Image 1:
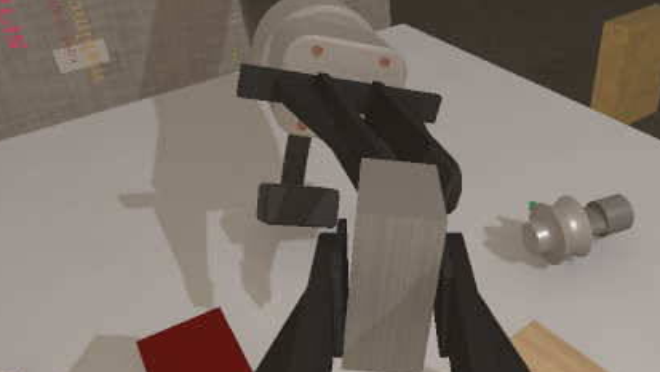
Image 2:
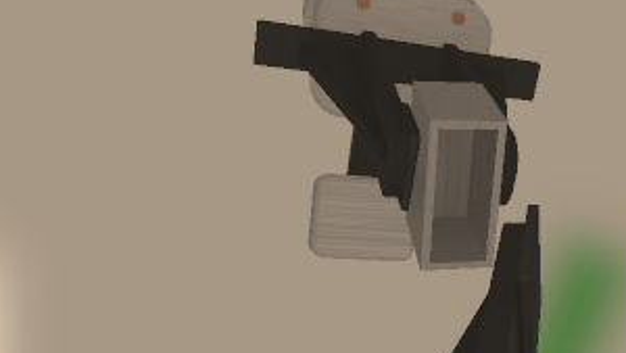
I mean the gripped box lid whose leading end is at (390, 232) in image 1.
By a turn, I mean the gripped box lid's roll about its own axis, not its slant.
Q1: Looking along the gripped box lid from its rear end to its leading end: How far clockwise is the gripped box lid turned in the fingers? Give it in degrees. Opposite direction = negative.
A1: 6
